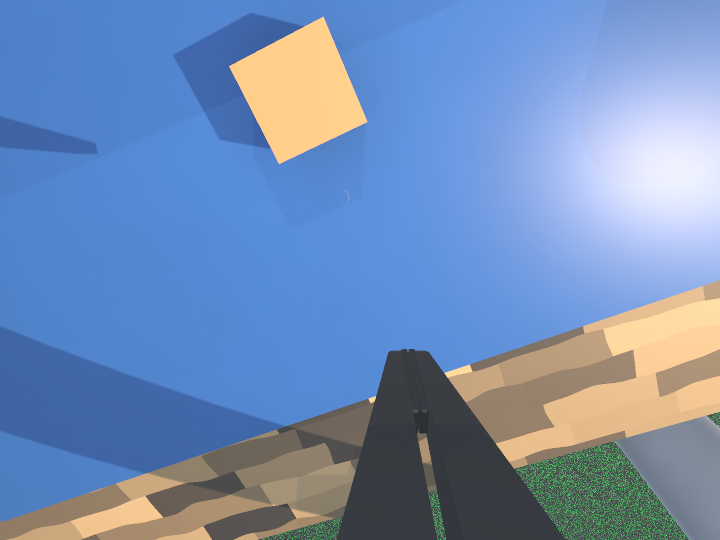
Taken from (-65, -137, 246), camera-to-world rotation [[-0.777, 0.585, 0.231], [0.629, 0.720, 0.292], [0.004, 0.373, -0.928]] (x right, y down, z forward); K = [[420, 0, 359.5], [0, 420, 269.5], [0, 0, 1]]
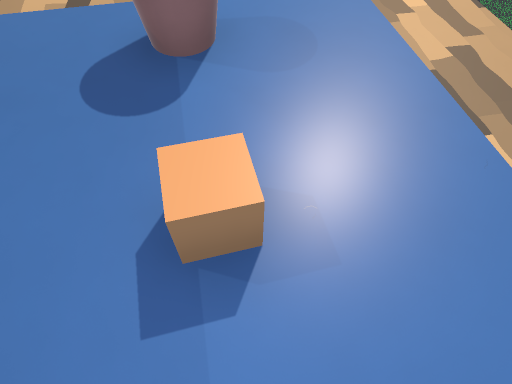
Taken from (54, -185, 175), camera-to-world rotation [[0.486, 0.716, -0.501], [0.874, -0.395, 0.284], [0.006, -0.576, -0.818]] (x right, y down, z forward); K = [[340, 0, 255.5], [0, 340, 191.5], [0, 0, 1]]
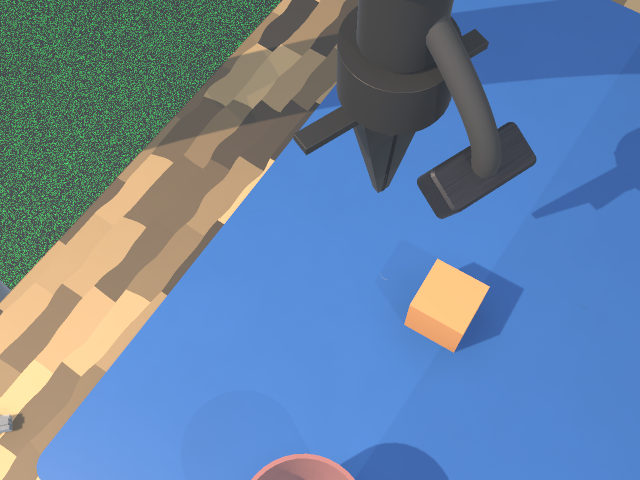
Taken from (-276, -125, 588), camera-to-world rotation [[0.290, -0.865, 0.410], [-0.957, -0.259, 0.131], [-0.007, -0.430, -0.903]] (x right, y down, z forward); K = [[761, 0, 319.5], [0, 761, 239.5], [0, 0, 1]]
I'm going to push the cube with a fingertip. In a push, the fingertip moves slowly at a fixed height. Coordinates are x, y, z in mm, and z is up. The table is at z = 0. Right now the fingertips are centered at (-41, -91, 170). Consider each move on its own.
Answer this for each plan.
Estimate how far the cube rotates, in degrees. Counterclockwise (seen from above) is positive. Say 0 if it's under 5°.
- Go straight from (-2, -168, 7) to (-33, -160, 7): 0
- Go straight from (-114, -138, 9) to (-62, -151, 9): 0
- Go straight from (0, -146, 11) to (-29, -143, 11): 24
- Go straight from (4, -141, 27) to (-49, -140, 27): 41
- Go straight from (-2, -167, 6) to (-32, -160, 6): 0
